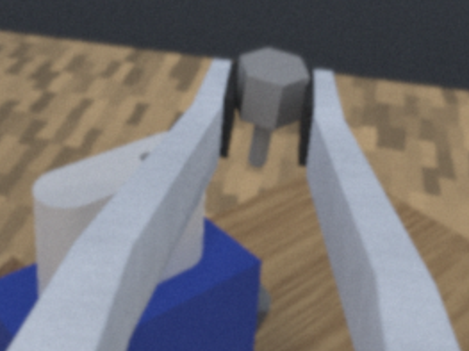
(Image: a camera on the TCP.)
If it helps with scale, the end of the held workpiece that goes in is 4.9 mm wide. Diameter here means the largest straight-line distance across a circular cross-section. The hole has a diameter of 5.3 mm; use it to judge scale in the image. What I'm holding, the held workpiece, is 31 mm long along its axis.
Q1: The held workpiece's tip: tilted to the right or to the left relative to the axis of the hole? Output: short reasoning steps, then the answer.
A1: Tip at (256, 165)
30 mm back along its center line: (274, 67)
If it were straight, that would be at (264, 61)
The difference has a component of 9.1 px to the right
At about 4.11 px/mm, that's 9.1 / 4.11 = 2.2 mm
Its rear end leans asin(2.2 / 30) = 4° that way, so its tip points to the left
Final answer: left
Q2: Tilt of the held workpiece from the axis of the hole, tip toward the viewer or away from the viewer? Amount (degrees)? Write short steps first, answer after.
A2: Tip at (256, 165)
30 mm back along its center line: (274, 67)
If it were straight, that would be at (264, 61)
The difference has a component of 4.7 px toward the viewer
At about 1.76 px/mm, that's 4.7 / 1.76 = 2.7 mm
Its rear end leans asin(2.7 / 30) = 5° that way, so its tip points away from the viewer
Final answer: 5° away
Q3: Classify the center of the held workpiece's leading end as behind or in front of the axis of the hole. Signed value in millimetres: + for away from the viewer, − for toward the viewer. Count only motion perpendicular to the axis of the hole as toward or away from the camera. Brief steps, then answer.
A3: Tip at (256, 165), hole at (149, 157)
Gap along the axis ≈ 2.1 mm
Pushed straight in, it lands at (255, 172)
Its miss has a component of 10.3 px toward the viewer
Scale that way ≈ 2.05 px/mm
Offset = 10.3 / 2.05 = 5.0 mm
Final answer: -5.0
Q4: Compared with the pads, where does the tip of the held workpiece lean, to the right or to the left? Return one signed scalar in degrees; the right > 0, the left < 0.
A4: -4
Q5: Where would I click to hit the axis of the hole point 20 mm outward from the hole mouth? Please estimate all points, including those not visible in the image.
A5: (150, 90)
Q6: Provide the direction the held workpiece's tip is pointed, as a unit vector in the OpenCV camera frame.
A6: [-0.13, 0.86, 0.49]
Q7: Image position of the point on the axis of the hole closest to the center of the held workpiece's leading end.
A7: (149, 150)
